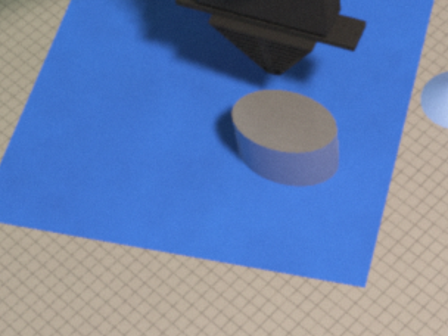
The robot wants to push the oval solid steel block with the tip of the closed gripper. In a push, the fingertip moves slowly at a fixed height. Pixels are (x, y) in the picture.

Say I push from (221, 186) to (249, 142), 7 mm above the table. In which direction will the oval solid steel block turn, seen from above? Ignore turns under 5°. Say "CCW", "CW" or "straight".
CW

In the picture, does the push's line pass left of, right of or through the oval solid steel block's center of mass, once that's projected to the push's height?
Left of it

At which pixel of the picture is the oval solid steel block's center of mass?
(286, 138)

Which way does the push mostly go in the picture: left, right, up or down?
up
